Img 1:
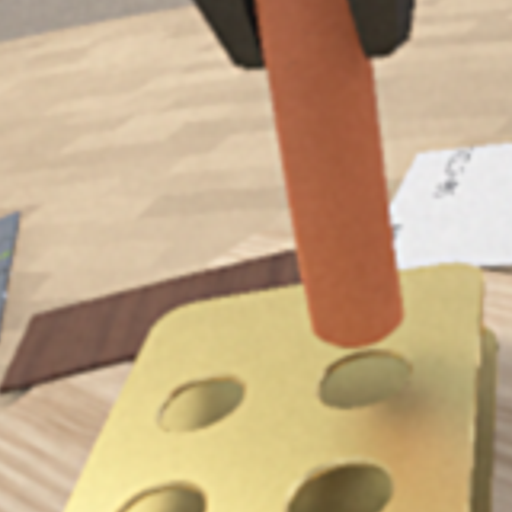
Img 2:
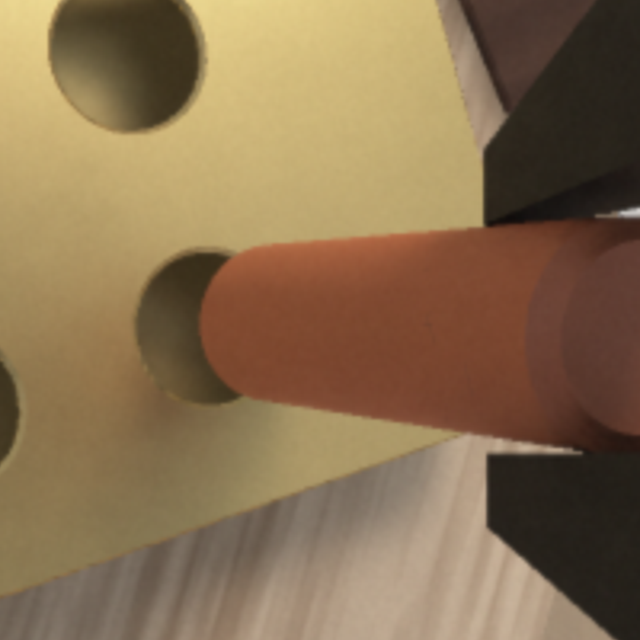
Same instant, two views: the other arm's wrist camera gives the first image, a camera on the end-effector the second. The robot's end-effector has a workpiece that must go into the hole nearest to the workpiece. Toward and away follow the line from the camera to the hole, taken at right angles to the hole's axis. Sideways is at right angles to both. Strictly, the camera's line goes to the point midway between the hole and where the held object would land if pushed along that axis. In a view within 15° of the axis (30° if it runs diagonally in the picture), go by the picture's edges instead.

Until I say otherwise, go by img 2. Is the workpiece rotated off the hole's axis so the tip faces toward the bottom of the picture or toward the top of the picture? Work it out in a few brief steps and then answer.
Tip at (267, 323)
50 mm back along its center line: (468, 330)
If it were straight, that would be at (461, 280)
The difference has a component of 51.1 px toward the bottom of the picture
At about 10.45 px/mm, that's 51.1 / 10.45 = 4.9 mm
Its back end leans asin(4.9 / 50) = 6° that way, so its tip points toward the top of the picture
=> Up
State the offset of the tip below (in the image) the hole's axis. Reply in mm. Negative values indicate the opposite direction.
1.0
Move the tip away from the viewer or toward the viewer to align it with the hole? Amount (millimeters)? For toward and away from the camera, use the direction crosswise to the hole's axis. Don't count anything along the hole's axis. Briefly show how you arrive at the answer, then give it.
Img 2: tip at (267, 323), hole at (210, 328)
Img 1: tip at (359, 327), hole at (362, 377)
Let g be the gap along the axis, d the offset away from img 2's camera, and s the offset downward in img 2
s ≈ 1.0 mm
In img 2 it looks 7.0 mm out along the axis: 0.35 g + 0.94 d - 0.01 s = 7.0
In img 1 it looks 10.1 mm out along the axis: 0.85 g + 0.49 d - 0.19 s = 10.1
Solving: g = 9.9 mm, d = 3.8 mm
=> 3.8 mm toward
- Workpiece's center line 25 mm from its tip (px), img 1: (341, 218)
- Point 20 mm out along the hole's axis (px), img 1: (338, 295)
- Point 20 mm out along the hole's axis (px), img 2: (267, 314)
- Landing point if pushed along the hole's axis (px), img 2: (239, 329)
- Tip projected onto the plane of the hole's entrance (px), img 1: (370, 366)
